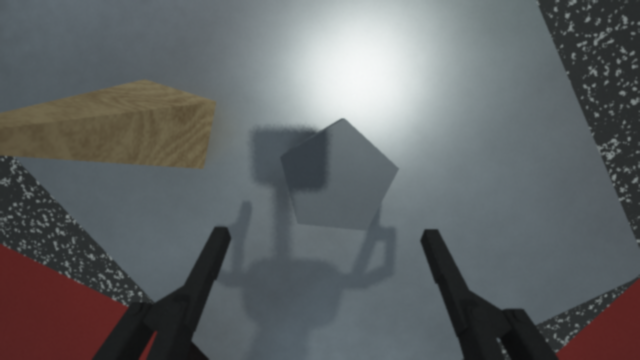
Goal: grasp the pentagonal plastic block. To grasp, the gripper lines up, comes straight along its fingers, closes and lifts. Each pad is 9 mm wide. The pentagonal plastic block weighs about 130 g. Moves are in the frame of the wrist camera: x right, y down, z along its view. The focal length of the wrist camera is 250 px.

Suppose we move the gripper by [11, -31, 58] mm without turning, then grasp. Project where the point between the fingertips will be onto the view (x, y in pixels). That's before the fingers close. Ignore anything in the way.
[338, 175]

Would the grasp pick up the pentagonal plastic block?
Yes
